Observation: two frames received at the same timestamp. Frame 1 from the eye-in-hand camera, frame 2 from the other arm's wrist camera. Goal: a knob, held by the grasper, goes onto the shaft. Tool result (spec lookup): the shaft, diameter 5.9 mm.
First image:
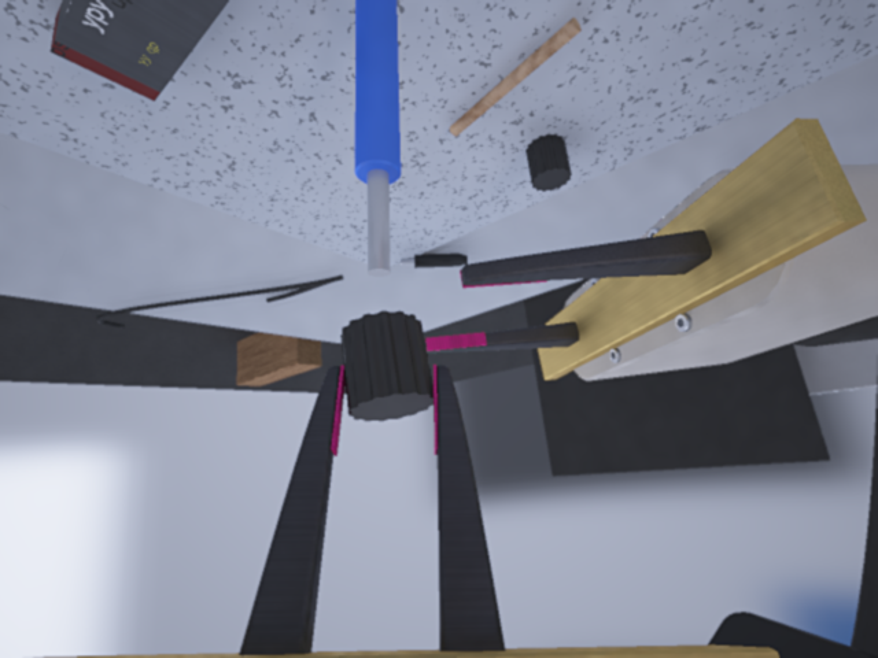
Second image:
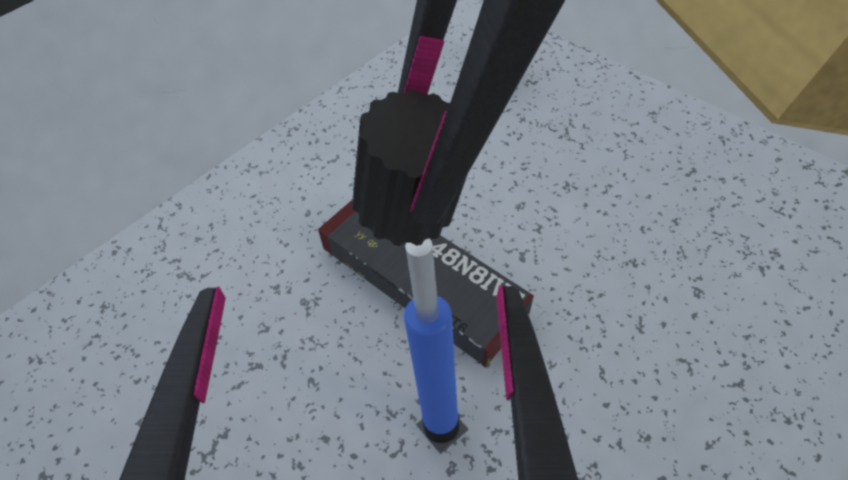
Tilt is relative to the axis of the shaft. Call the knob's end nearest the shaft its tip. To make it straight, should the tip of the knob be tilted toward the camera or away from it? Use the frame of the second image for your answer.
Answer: The tip should be tilted 7° toward the camera.

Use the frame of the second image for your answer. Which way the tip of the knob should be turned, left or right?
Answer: It should be turned to the right.

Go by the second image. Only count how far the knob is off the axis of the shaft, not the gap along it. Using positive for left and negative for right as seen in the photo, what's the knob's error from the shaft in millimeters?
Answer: +2.1 mm

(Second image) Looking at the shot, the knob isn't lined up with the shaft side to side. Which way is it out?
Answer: Left
